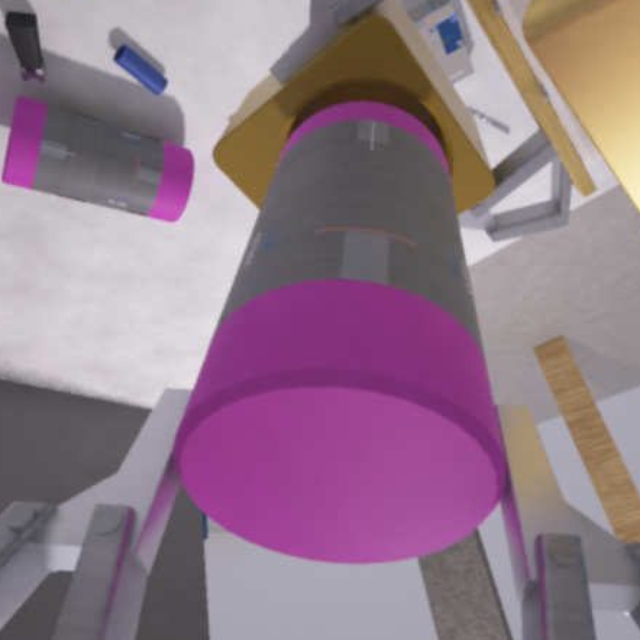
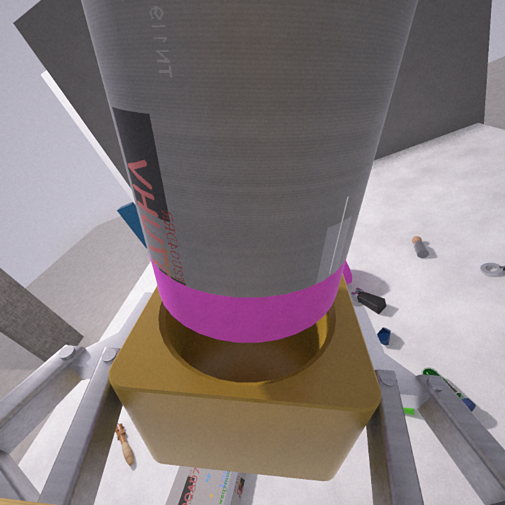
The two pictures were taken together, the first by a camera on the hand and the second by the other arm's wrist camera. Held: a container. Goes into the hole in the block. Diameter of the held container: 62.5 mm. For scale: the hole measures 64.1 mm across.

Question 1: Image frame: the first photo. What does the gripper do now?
It's lined up and straight, so guide it straight in.
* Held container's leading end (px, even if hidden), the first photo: [362, 185]
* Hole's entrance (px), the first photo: [364, 168]
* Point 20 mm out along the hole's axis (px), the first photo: [361, 192]
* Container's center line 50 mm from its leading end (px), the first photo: [355, 264]
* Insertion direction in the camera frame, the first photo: [0.08, -0.63, 0.77]
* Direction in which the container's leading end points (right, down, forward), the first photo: [0.08, -0.63, 0.77]
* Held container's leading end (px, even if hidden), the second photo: [248, 272]
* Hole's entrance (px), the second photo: [247, 300]
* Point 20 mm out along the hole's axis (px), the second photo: [248, 260]
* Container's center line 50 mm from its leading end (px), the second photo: [249, 121]
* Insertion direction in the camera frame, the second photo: [-0.01, 0.82, 0.57]
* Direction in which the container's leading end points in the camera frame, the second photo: [-0.01, 0.82, 0.57]
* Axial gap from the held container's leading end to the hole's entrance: 1.43 cm
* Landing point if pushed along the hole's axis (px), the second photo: [248, 300]
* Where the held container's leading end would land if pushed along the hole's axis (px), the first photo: [363, 168]
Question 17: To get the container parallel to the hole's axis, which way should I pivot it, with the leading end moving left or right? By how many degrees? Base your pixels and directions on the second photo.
0°
